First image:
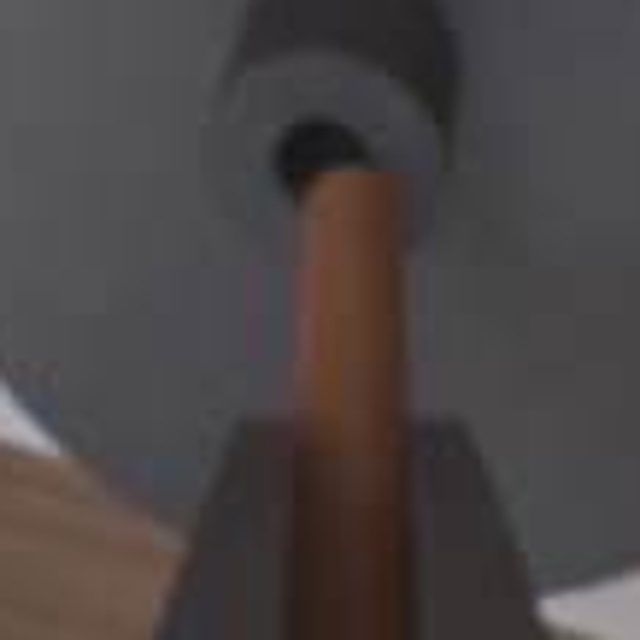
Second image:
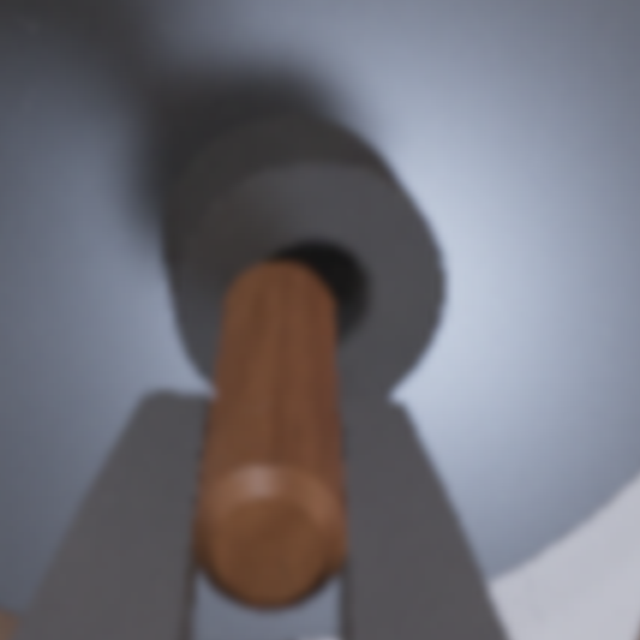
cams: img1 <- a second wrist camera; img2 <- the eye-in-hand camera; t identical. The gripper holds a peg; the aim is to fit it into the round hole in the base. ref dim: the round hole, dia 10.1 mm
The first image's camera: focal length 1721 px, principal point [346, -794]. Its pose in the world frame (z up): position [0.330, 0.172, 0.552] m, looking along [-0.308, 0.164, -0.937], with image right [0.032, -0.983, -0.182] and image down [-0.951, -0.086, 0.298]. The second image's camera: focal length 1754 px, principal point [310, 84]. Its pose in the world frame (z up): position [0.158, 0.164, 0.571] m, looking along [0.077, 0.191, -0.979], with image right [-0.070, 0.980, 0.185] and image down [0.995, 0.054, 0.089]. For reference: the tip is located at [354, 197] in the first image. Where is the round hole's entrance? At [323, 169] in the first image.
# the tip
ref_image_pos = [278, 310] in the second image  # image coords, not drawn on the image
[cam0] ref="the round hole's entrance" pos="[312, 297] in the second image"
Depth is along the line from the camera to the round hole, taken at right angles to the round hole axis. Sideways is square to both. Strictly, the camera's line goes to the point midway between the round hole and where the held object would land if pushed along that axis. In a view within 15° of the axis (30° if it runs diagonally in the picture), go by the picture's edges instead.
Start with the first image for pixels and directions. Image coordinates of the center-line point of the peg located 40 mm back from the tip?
[352, 627]

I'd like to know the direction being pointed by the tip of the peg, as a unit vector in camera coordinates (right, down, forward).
[0.01, -0.23, 0.97]

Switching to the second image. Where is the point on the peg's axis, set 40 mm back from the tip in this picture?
[271, 492]

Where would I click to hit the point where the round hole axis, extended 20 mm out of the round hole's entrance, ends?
[351, 389]

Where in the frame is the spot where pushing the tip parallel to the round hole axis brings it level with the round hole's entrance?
[273, 297]

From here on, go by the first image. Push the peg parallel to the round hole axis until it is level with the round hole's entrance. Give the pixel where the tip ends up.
[358, 173]

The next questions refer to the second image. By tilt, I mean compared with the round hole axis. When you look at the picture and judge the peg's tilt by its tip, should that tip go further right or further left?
The tip should go further left.

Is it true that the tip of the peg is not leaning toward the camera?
Yes

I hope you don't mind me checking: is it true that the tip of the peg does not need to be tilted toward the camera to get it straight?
No

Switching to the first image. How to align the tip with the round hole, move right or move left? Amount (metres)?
left, 0.0034 m
